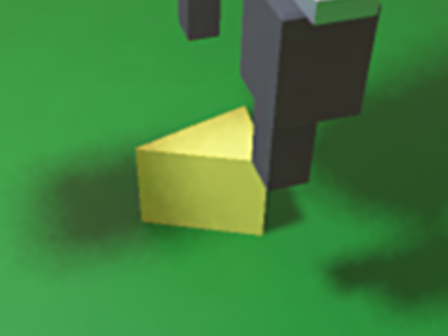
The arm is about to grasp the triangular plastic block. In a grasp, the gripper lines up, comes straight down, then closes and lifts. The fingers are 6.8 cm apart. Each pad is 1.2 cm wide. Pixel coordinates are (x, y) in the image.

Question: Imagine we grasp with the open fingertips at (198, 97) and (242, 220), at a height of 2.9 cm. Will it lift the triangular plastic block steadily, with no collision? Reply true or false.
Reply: true
